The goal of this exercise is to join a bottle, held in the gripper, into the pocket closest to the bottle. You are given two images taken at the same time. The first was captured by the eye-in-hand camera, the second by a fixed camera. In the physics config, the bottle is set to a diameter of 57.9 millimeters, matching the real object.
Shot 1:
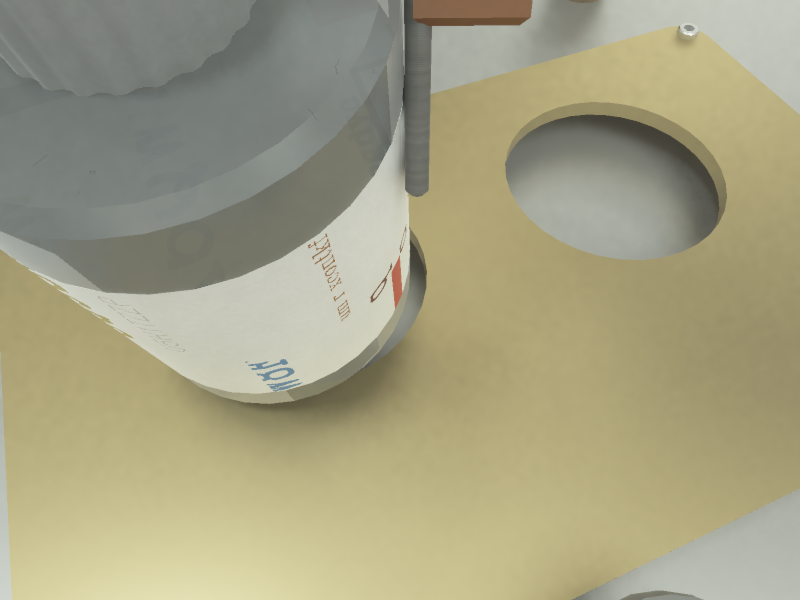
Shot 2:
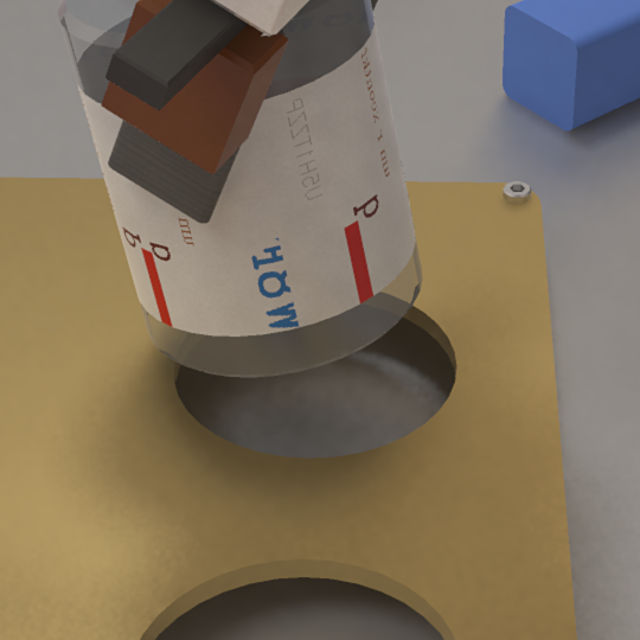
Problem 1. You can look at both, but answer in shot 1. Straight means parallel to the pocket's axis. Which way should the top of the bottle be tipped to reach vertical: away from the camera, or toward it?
away
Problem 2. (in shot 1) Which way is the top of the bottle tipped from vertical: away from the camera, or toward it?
toward
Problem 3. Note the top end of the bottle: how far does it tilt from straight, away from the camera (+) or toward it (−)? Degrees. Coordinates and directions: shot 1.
-10.1°
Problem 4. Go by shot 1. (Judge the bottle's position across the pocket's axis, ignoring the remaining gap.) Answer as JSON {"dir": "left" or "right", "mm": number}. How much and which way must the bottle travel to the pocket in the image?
{"dir": "right", "mm": 6.0}
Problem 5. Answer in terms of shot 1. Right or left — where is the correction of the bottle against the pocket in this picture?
Right
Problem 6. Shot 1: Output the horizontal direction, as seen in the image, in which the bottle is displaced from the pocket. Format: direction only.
left
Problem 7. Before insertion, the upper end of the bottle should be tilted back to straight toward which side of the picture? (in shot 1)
Right
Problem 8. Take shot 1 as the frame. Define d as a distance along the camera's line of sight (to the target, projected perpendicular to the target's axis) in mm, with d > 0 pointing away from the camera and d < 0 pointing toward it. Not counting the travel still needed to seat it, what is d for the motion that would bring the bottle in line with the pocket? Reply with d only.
6.4
